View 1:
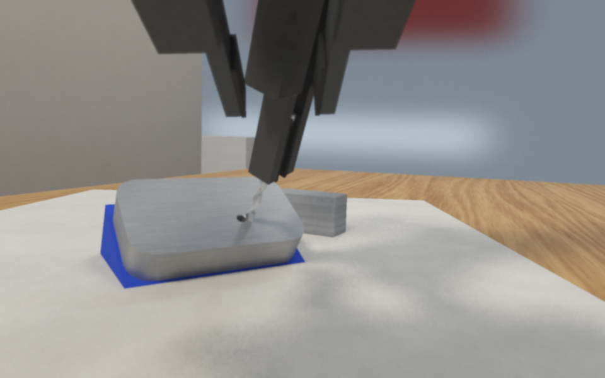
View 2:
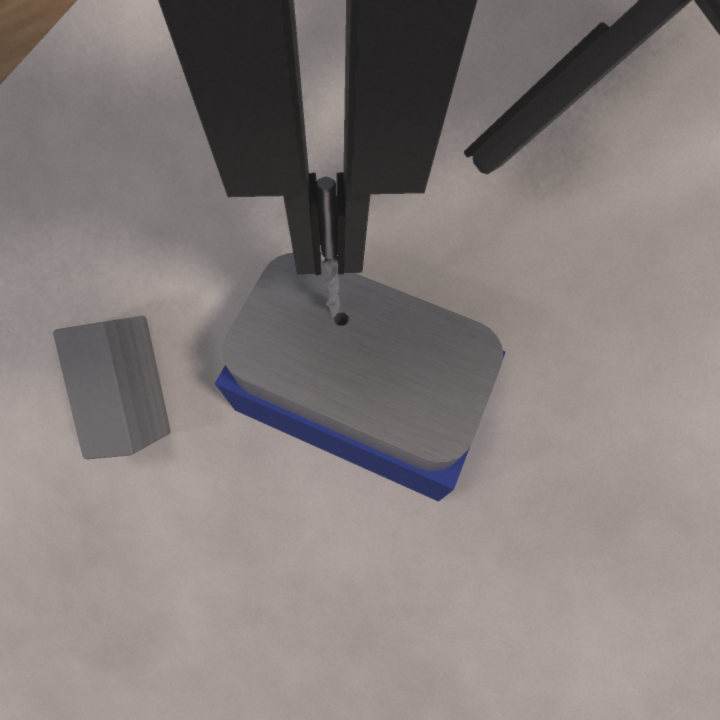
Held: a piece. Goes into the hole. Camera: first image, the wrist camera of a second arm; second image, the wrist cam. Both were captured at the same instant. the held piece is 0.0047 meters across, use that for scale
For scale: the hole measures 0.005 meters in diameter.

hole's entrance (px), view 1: [241, 218]
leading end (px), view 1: [249, 218]
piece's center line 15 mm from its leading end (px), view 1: [257, 197]
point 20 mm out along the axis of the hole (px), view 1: [252, 187]
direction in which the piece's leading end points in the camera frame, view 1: [-0.35, 0.75, 0.57]
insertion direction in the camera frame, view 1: [-0.32, 0.77, 0.54]
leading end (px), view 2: [333, 311]
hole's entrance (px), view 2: [341, 318]
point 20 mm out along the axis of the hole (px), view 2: [339, 290]
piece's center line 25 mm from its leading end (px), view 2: [330, 272]
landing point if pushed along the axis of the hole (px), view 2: [333, 311]
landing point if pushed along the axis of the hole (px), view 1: [248, 219]
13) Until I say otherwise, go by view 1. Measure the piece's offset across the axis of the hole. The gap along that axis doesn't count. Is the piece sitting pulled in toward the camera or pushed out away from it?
Pushed out away from the camera, 1.0 mm.
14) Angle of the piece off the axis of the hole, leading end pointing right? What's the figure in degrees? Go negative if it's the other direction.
-2
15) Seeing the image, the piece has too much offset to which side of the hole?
The right
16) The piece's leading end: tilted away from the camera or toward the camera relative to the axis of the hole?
away
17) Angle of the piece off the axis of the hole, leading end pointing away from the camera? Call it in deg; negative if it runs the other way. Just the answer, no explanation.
2
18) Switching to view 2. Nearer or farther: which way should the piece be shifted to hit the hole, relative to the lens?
Nearer
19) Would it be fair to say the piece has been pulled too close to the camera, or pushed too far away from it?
pushed
